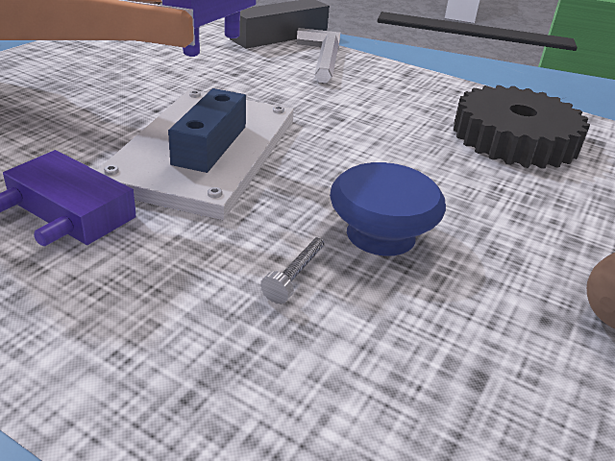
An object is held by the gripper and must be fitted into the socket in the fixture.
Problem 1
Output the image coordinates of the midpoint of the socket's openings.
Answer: (209, 110)
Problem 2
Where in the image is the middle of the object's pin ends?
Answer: (212, 45)
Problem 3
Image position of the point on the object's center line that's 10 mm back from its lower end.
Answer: (212, 16)
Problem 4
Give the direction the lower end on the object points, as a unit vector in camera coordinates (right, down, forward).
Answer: [-0.08, 0.82, 0.56]
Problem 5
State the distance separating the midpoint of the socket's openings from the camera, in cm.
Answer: 23.9 cm
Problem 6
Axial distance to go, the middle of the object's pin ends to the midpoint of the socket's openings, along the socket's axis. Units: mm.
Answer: 25 mm
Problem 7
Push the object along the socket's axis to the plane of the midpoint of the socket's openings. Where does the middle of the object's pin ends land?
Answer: (213, 108)
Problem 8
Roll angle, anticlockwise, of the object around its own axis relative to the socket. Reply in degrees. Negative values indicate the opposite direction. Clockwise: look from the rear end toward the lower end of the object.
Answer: -12
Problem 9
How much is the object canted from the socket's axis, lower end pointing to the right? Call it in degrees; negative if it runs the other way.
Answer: -1
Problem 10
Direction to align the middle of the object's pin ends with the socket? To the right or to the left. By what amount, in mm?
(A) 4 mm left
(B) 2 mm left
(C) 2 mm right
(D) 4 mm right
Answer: B
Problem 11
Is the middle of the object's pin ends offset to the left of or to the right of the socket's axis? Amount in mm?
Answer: 2 mm right
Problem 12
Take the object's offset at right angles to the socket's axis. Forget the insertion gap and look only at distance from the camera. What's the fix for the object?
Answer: Move it toward the camera.
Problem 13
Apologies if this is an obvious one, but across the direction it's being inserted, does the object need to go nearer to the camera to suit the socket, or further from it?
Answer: nearer
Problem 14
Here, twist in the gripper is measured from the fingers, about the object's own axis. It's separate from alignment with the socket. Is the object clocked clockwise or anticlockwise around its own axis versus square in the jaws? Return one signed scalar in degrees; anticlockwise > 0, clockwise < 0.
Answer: -12
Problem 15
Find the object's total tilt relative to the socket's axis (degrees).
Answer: 1
